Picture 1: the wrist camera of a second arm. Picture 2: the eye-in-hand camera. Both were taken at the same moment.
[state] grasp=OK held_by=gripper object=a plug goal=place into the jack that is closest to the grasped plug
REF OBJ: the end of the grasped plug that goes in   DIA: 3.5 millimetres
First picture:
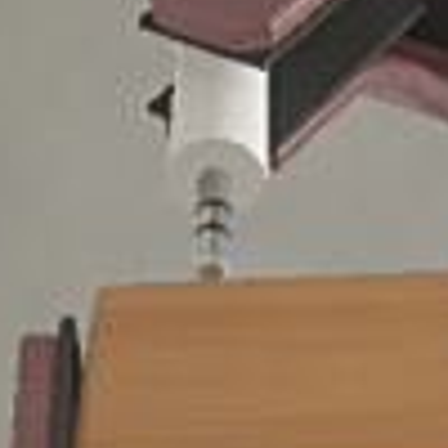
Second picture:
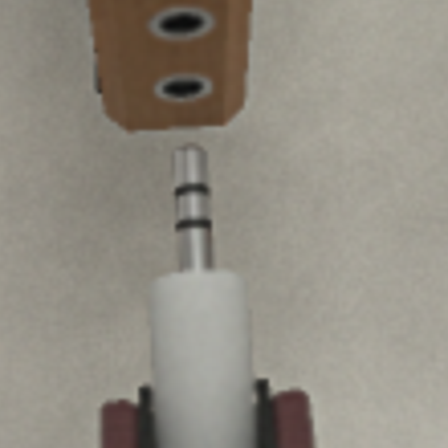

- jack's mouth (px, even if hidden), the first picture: (235, 316)
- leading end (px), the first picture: (211, 273)
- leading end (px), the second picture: (189, 149)
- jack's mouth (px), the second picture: (183, 87)
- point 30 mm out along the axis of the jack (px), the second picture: (200, 385)
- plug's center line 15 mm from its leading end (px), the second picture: (198, 296)
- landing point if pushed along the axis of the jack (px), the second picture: (186, 97)
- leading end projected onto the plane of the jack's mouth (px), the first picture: (209, 314)

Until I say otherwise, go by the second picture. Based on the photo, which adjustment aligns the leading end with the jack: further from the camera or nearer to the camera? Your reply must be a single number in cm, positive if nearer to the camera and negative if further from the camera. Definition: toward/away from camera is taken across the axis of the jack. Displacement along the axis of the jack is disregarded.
+0.2

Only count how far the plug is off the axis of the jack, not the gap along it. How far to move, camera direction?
2 mm toward the camera.
